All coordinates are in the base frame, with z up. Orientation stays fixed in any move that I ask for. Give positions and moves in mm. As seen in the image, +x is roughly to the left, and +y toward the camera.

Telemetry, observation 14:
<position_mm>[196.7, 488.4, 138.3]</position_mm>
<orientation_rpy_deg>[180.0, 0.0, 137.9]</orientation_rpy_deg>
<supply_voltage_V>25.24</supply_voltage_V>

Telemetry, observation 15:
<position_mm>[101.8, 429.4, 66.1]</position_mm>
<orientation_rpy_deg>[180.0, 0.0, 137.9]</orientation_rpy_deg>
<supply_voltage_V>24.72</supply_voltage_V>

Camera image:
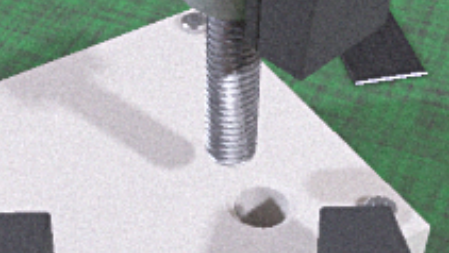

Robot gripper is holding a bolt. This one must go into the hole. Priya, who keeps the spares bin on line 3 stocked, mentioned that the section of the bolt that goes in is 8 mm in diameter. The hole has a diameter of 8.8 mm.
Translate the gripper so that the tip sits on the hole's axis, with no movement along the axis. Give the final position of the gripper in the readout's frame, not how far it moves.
[96.6, 431.7, 66.1]
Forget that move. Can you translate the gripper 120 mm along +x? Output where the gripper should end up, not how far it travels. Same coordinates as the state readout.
[221.8, 429.4, 66.1]
